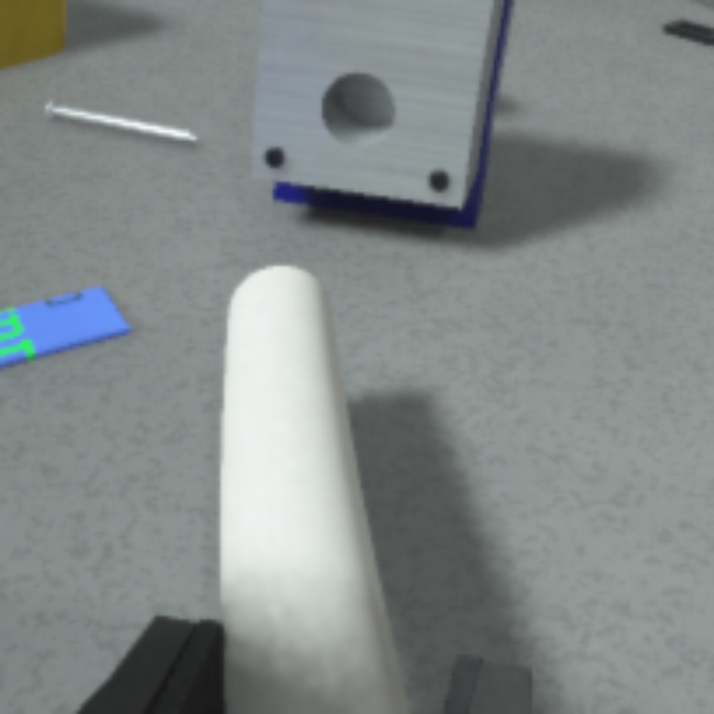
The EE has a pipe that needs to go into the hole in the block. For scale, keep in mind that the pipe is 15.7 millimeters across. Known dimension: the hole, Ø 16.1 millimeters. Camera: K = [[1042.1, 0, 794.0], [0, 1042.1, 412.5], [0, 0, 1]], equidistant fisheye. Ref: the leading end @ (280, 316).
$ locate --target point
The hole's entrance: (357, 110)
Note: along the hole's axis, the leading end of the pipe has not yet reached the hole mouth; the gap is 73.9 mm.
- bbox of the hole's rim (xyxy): [321, 72, 395, 146]
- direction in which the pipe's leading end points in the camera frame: [-0.44, -0.49, 0.76]
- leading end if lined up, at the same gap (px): (234, 257)
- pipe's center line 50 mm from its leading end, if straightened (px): (157, 532)
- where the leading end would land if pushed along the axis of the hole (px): (387, 153)
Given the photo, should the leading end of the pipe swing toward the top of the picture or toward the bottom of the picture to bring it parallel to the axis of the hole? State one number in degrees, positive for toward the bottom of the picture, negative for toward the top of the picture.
0
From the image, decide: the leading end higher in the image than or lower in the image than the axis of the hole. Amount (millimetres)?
lower, 10.1 mm
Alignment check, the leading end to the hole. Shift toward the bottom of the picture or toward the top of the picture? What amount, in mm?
up, 10.1 mm
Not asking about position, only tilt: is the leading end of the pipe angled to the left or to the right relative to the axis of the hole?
left
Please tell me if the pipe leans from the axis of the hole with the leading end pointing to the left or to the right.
left
